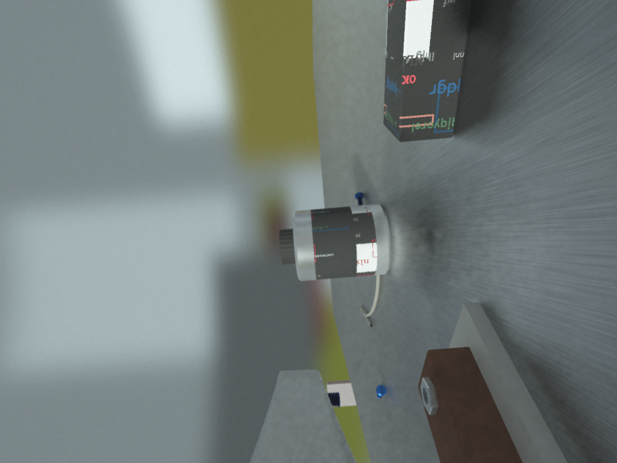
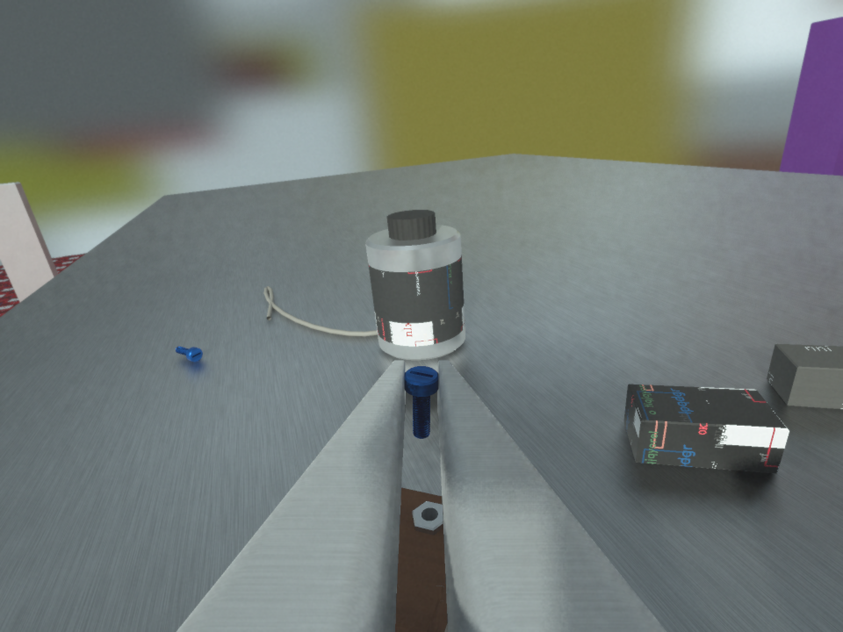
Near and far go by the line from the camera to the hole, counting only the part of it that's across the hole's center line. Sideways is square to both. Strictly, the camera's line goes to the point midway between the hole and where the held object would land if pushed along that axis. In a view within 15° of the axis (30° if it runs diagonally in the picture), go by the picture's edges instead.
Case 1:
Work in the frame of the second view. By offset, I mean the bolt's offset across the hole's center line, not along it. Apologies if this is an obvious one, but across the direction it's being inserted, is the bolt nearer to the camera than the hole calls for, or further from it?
further
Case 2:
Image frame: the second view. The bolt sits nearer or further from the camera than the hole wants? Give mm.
Further, 1.4 mm.
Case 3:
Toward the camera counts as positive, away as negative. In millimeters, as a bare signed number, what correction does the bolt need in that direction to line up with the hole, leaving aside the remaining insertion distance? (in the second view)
1.4
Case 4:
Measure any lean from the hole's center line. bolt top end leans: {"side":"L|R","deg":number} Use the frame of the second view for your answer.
{"side":"R","deg":5}
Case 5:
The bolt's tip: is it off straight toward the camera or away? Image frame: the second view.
Away, by 2°.
